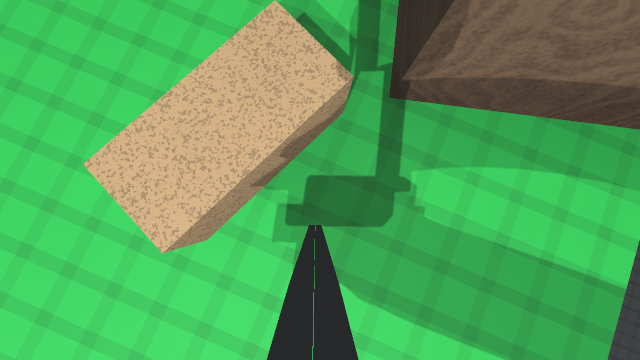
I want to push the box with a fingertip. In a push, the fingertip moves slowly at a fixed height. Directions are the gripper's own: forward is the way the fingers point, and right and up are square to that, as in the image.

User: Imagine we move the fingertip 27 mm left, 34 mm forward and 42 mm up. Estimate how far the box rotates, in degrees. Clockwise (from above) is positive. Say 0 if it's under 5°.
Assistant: -16
